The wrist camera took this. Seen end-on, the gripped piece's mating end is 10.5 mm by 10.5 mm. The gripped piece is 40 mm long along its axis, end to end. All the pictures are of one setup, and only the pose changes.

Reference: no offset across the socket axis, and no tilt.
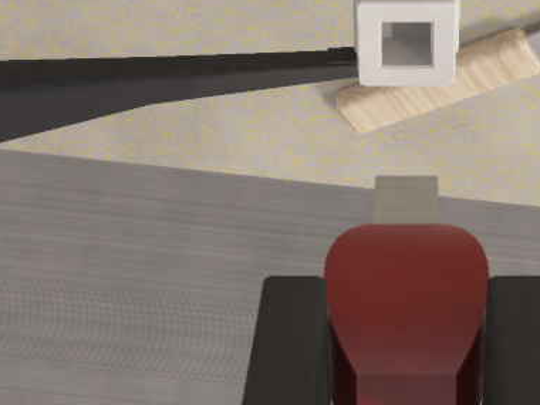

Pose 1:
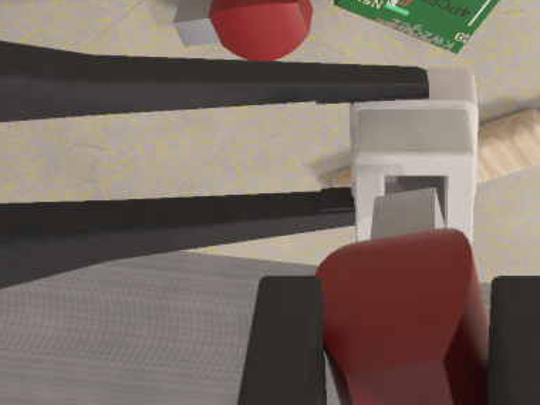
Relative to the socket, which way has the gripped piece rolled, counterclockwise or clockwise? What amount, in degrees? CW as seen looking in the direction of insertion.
counterclockwise, 12.2 deg
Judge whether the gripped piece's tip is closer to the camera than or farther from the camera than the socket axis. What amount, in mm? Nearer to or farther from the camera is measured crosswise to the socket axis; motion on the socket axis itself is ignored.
closer, 3 mm
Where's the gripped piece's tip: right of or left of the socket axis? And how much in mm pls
left, 1 mm
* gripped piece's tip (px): (411, 216)
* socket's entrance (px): (414, 202)

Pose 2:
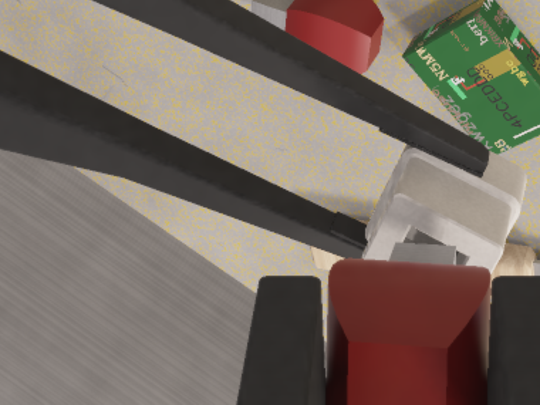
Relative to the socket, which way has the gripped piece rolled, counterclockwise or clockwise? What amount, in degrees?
counterclockwise, 25.0 deg
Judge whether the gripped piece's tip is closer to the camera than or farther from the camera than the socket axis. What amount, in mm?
closer, 2 mm
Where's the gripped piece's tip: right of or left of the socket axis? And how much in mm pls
0 mm
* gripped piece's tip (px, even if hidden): (425, 273)
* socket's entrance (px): (426, 265)
